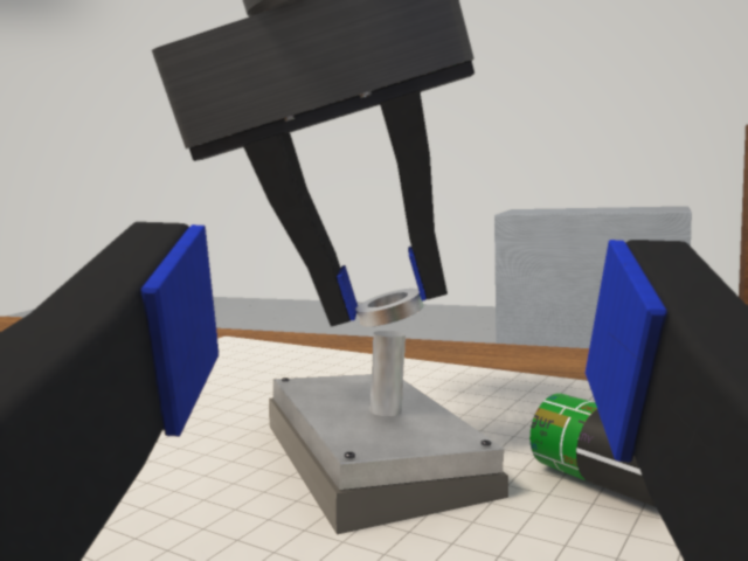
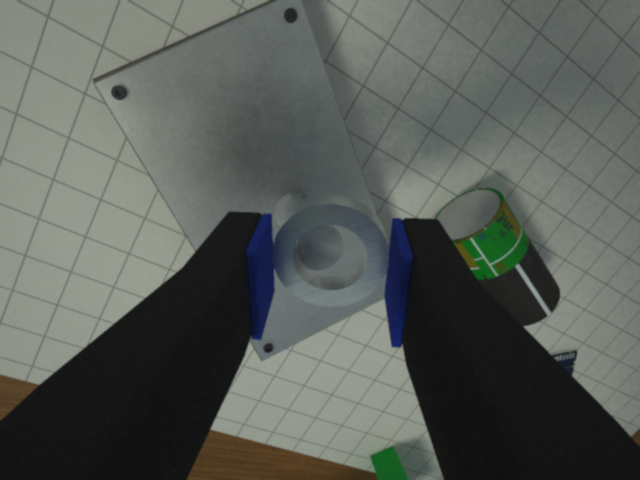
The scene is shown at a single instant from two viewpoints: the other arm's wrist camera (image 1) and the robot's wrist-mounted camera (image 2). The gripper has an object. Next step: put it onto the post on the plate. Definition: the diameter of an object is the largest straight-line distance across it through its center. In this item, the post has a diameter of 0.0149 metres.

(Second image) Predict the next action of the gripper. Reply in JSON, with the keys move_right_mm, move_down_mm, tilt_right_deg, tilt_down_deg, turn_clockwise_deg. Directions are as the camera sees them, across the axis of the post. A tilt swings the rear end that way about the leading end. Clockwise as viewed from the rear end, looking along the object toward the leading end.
{"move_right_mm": -0.7, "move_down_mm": 3.8, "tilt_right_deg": 19, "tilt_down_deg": -5, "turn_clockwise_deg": 0}
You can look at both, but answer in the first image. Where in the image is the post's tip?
(389, 333)
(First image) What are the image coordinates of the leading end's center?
(392, 314)
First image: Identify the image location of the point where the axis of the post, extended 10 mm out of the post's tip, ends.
(390, 312)
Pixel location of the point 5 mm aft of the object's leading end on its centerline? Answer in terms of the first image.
(389, 304)
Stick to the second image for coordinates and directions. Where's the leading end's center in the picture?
(330, 246)
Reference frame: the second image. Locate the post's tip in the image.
(320, 247)
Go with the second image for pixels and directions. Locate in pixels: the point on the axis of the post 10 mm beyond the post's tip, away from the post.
(330, 261)
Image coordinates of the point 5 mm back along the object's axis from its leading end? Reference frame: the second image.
(330, 254)
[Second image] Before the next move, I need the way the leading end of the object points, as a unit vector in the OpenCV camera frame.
[0.08, -0.46, 0.89]
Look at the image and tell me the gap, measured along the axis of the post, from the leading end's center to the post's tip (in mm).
8.4 mm
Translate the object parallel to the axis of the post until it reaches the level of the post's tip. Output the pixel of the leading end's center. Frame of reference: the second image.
(322, 235)
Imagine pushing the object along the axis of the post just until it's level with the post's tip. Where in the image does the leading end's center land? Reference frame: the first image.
(391, 332)
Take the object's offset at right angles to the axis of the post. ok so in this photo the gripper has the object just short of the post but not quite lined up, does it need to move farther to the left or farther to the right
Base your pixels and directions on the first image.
farther to the left
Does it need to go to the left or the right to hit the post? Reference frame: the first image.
left
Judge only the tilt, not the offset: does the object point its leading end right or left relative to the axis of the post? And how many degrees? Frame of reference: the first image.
right, 19°
